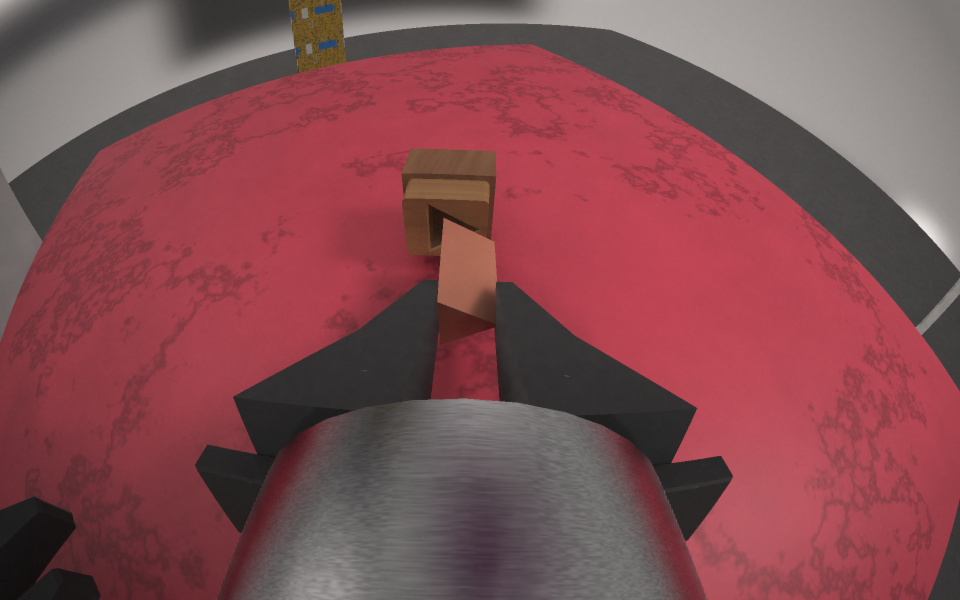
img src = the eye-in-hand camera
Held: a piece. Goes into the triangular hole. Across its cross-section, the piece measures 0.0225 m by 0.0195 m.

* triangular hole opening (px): [445, 229]
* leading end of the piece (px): [461, 241]
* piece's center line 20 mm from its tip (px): [460, 278]
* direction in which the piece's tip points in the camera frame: [-0.03, -0.77, 0.64]
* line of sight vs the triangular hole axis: 39°
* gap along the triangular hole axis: 6.6 mm
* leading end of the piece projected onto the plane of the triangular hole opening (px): [462, 230]
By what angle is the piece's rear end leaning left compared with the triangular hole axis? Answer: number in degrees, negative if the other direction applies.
-2
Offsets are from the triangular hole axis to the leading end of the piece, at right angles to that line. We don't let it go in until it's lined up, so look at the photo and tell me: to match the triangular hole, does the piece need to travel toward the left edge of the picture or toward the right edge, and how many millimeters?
Toward the left edge, 6.6 mm
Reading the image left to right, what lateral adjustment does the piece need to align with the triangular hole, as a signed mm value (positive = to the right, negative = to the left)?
-6.6 mm
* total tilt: 2°
